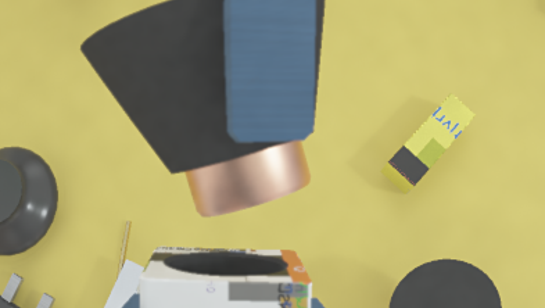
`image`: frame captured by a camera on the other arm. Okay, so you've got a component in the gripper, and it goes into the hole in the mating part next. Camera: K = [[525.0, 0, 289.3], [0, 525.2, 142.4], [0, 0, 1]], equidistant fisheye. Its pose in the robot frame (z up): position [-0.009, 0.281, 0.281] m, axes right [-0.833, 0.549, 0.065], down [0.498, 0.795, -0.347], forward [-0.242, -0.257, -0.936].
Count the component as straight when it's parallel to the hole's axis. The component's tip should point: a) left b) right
a
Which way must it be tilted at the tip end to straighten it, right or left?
left
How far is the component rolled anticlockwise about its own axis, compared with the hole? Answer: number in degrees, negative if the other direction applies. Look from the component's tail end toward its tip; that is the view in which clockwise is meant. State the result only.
14
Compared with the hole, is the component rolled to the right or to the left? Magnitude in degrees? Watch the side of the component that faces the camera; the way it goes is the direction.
Right, 14 deg
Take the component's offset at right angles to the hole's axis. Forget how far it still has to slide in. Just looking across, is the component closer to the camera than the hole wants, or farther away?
closer
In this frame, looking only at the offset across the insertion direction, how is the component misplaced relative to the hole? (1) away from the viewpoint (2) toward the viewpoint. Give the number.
2
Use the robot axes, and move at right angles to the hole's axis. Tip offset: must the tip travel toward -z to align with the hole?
Yes
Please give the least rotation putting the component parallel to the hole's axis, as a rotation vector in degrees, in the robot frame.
[-3, -6, -17]
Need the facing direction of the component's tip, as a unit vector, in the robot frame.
[0.24, 0.89, -0.38]
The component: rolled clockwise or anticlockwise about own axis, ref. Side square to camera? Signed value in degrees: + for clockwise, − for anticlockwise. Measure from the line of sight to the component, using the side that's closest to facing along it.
-14
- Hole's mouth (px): (225, 263)
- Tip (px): (256, 198)
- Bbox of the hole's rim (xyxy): [167, 252, 284, 275]
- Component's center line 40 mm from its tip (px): (208, 28)
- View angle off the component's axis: 81 deg
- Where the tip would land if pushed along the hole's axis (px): (253, 268)
